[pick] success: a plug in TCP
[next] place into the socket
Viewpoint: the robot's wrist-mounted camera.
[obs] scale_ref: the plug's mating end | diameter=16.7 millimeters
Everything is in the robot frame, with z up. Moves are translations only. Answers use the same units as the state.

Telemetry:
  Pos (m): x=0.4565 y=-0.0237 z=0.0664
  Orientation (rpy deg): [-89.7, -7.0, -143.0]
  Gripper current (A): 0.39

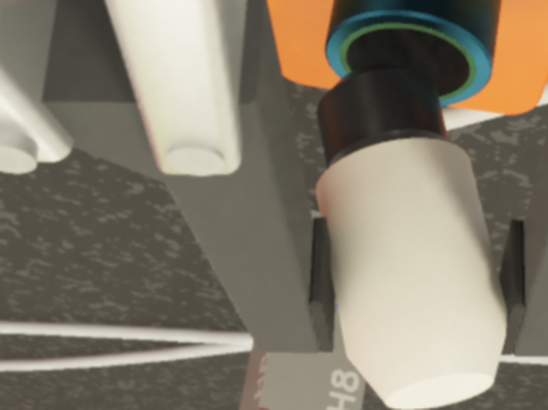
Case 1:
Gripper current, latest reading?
0.39 A

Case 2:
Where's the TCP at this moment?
x=0.4565 y=-0.0237 z=0.0664
